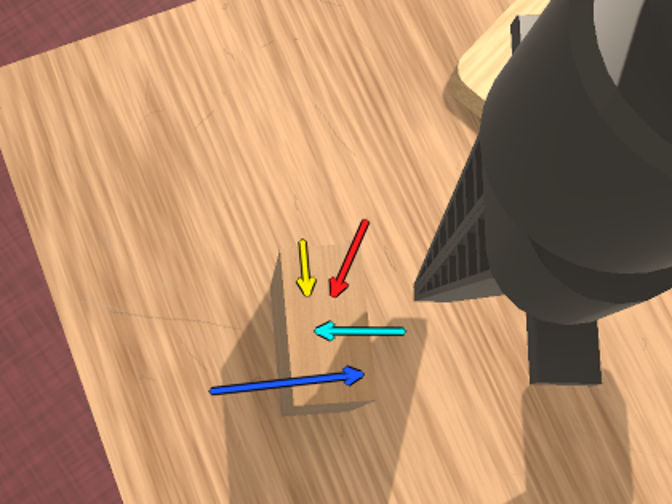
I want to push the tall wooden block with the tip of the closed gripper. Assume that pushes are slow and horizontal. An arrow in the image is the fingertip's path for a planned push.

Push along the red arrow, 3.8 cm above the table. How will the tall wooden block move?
It slides along with almost no turn.
